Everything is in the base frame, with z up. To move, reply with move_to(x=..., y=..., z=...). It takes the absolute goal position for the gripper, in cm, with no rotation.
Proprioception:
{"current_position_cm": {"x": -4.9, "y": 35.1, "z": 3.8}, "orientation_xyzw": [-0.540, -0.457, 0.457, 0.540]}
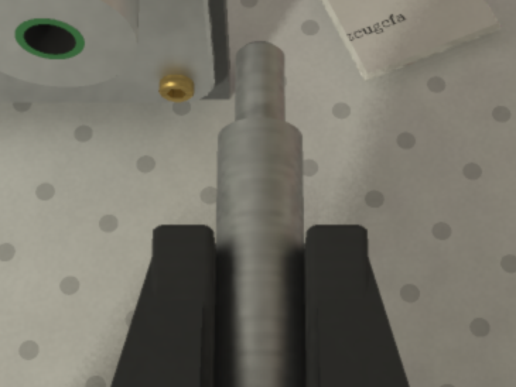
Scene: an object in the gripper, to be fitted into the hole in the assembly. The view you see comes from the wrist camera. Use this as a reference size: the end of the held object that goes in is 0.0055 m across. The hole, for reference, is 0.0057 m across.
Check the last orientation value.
[-0.540, -0.457, 0.457, 0.540]

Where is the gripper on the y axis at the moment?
35.1

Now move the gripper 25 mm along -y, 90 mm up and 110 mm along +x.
move_to(x=6.1, y=32.6, z=12.8)
